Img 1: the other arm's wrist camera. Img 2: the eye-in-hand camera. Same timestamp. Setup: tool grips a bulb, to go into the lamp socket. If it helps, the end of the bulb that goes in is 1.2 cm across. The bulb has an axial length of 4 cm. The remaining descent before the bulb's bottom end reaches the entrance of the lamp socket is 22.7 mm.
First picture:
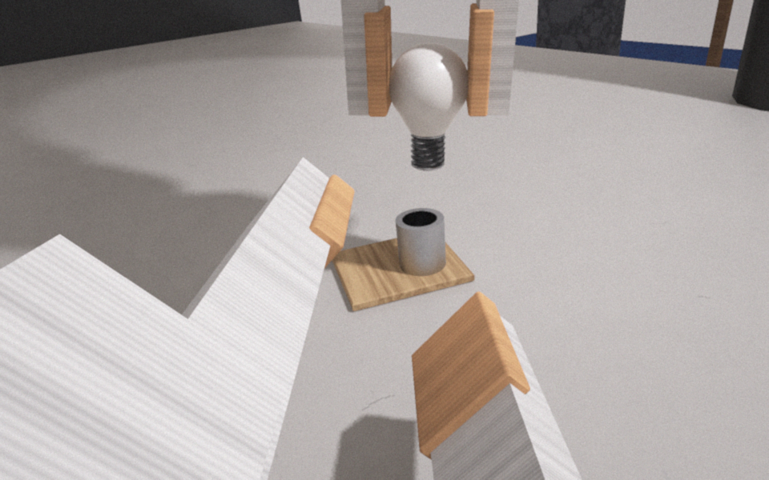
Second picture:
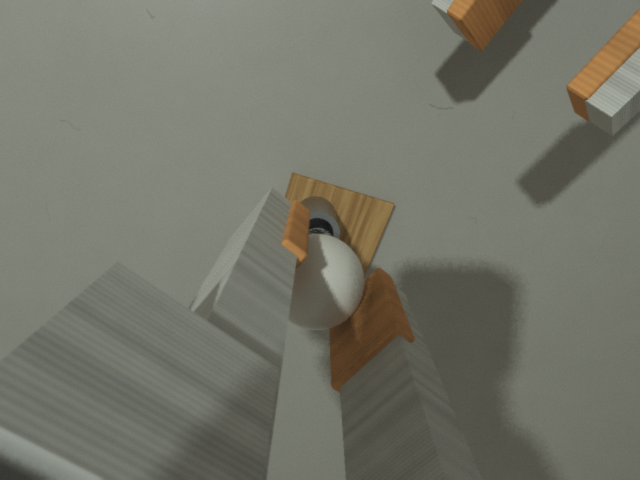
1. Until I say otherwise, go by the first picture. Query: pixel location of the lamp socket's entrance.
(419, 218)
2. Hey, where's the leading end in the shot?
(427, 165)
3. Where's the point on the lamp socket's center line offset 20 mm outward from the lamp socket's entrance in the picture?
(416, 168)
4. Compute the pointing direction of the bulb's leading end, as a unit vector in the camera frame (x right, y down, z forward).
[0.03, 0.87, 0.49]
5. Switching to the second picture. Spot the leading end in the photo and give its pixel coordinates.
(317, 243)
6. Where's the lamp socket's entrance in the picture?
(316, 233)
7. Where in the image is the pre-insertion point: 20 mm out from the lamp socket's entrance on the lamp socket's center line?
(319, 255)
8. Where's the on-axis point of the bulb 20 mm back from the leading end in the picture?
(316, 269)
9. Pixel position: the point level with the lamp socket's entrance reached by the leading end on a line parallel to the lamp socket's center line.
(314, 219)
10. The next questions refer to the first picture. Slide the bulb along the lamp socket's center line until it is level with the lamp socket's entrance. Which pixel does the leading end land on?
(431, 223)
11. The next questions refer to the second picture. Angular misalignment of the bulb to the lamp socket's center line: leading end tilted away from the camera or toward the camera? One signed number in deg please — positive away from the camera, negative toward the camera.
3
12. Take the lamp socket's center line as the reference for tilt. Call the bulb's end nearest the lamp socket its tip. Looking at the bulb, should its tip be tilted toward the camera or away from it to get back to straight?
toward
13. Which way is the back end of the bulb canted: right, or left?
It's canted left.
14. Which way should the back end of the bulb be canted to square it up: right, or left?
It should be canted right.
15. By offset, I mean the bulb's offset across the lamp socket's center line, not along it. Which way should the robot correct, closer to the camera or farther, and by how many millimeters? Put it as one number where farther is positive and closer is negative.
+6.0 mm
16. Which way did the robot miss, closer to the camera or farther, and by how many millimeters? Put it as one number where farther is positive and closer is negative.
-6.0 mm
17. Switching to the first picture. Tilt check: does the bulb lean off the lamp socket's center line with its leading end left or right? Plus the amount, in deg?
4° left
